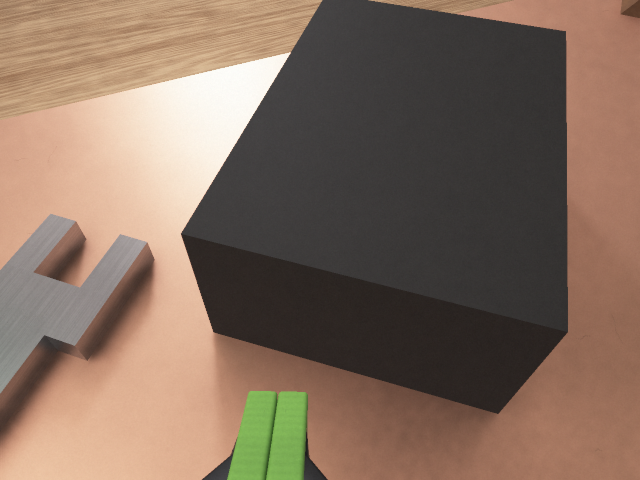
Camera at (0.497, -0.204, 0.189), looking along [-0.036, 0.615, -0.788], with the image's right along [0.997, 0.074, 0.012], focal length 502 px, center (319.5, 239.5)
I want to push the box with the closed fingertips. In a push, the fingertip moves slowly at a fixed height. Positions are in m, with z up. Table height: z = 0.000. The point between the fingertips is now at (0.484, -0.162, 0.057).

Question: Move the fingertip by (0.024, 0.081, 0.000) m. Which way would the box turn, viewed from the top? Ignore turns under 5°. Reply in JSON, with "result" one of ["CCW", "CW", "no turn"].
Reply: {"result": "no turn"}
